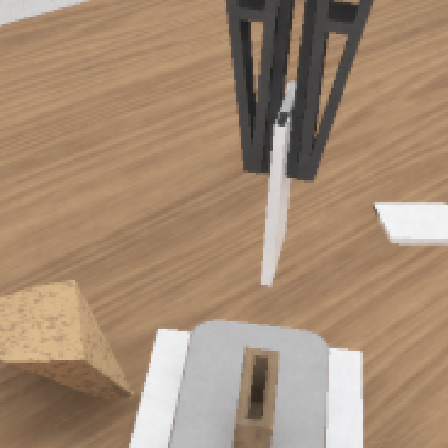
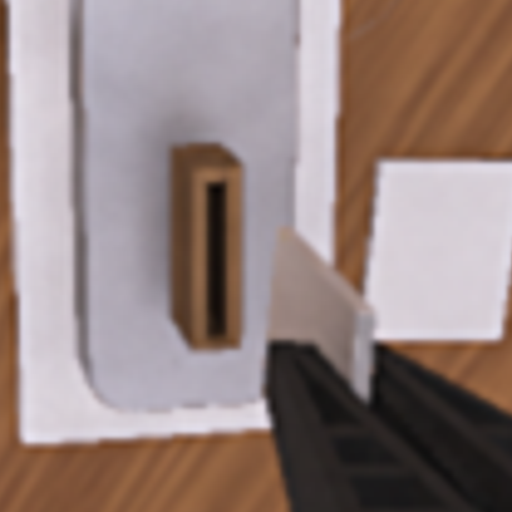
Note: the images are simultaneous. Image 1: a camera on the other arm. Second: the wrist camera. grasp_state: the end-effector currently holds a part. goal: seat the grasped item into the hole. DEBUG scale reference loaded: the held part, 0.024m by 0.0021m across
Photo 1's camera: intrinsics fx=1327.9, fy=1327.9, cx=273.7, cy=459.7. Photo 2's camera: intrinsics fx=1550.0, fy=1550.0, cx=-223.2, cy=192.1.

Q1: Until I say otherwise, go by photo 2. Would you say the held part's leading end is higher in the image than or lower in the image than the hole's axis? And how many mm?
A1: higher, 2.8 mm
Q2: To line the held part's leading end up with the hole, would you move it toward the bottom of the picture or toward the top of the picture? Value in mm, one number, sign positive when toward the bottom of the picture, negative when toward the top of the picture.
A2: 2.8
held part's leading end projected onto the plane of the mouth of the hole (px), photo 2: (219, 244)
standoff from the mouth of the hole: 28.3 mm
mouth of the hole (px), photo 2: (218, 261)
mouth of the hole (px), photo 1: (258, 384)
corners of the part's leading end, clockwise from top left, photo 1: (275, 231), (285, 233), (270, 286), (260, 285)
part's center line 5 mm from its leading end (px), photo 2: (287, 325)
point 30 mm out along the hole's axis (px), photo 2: (278, 336)
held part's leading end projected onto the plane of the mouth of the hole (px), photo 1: (259, 377)
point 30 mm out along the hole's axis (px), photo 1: (272, 257)
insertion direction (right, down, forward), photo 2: [0.00, -0.29, 0.96]
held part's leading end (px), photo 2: (276, 312)
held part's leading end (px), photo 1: (273, 258)
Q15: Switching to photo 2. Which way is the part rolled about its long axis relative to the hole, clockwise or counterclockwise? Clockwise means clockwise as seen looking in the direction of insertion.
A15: clockwise
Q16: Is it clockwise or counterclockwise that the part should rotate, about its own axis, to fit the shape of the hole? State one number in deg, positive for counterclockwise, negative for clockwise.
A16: 4
